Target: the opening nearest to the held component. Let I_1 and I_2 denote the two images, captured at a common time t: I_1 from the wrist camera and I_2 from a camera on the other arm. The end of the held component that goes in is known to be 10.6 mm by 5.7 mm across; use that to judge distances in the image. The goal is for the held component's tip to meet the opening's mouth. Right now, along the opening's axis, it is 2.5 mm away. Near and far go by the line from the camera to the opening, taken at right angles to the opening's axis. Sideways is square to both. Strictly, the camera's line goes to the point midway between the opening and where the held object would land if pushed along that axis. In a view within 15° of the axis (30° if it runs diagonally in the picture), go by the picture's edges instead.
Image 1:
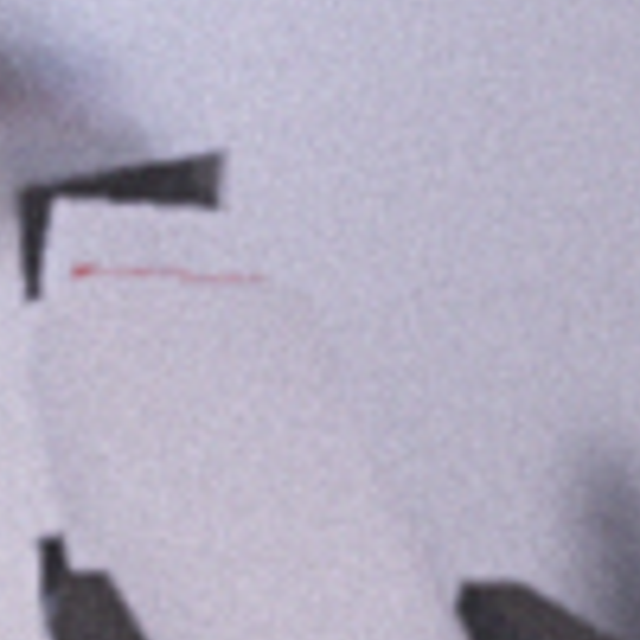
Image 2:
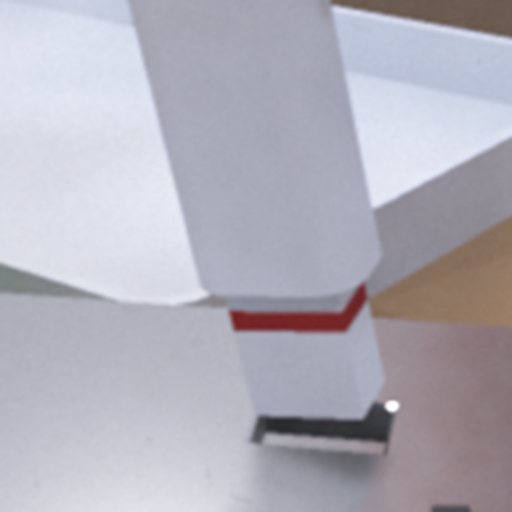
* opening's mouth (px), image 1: [123, 226]
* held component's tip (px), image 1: [136, 247]
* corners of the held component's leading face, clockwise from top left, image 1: [57, 199], [229, 211], [213, 293], [44, 281]
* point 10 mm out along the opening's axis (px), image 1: [180, 303]
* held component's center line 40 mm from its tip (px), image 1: [270, 636]
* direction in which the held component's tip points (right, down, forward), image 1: [0.00, -0.44, 0.90]
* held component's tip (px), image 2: [320, 400]
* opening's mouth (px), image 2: [321, 423]
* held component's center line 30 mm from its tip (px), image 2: [250, 94]
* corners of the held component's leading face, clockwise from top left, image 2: [279, 383], [382, 386], [362, 419], [258, 415]
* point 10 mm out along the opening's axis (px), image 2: [318, 329]
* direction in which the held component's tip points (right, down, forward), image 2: [0.21, 0.87, 0.45]
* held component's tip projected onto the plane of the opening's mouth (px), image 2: [320, 423]
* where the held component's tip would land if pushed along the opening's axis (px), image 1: [122, 228]
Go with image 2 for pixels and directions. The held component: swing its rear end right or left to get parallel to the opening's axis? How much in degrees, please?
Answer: right, 10 degrees
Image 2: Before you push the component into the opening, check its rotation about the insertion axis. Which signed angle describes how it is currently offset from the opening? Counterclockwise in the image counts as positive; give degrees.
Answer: -11°
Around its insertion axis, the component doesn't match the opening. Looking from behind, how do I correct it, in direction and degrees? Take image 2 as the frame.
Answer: Counter-clockwise by 11°
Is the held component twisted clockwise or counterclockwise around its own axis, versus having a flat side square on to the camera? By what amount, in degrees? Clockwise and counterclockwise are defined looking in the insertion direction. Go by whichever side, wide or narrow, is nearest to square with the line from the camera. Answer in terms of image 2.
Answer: clockwise, 27 degrees
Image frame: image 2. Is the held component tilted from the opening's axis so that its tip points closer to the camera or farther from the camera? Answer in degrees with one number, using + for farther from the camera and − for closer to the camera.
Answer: -3
